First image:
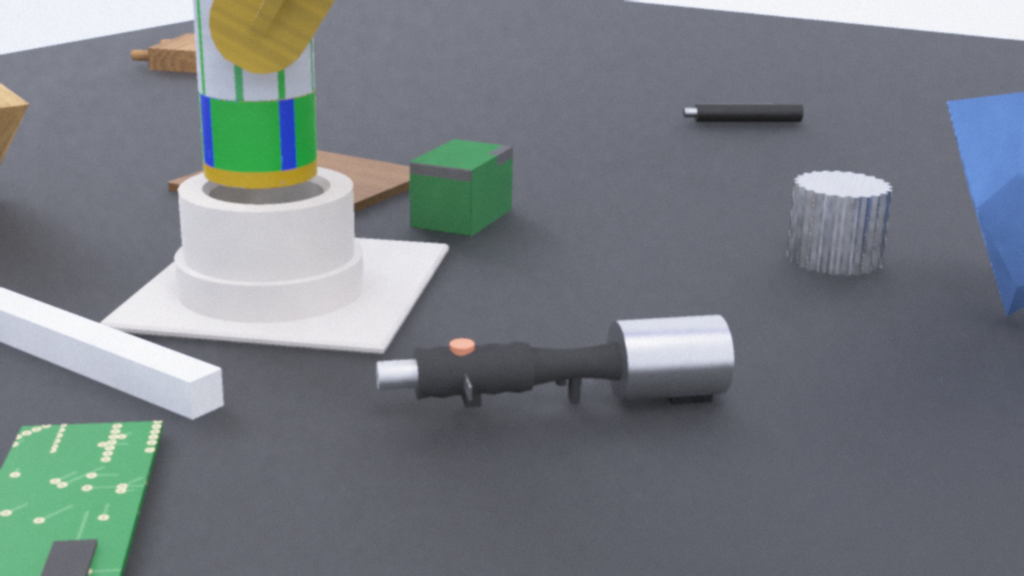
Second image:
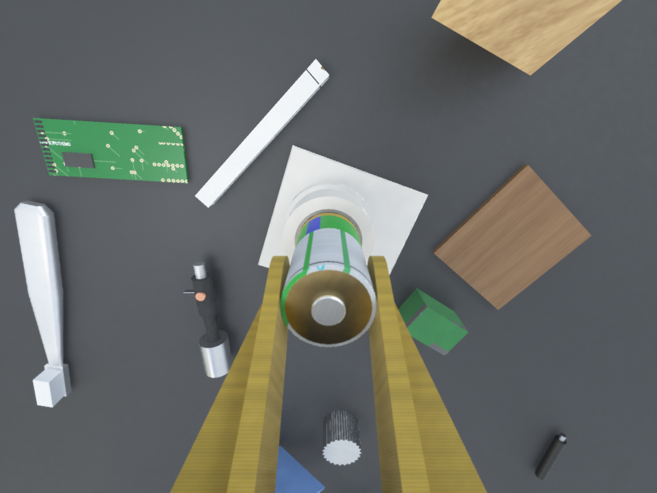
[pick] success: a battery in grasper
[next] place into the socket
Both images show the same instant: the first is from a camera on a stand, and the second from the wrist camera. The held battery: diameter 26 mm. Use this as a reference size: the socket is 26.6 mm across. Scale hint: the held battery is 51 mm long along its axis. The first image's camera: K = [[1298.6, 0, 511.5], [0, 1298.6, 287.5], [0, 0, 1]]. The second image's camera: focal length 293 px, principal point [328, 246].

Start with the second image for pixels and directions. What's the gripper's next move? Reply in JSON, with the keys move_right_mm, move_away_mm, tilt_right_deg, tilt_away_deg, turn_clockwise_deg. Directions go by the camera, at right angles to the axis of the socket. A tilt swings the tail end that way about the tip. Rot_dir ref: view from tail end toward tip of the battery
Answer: {"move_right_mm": 0.0, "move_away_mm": 1.1, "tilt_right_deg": 0, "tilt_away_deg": 0, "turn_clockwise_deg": 0}

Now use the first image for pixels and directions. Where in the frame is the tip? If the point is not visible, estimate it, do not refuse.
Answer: [261, 174]

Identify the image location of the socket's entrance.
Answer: [266, 186]

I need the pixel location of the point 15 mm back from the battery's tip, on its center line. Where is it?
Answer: [258, 110]

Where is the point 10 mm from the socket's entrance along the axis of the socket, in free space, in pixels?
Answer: [264, 144]

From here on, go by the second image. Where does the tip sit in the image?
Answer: [328, 242]

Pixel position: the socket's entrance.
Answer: [328, 242]

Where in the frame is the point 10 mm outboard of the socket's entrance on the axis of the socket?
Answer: [328, 250]

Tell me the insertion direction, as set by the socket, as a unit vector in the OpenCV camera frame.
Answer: [0.00, -0.37, 0.93]

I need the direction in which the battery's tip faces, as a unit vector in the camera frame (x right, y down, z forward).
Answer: [0.00, -0.37, 0.93]

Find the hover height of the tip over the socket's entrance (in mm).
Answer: 3

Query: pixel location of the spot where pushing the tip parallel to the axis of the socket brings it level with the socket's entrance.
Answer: [328, 239]

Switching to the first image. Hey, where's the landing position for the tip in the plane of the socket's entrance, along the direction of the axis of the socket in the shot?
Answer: [262, 186]
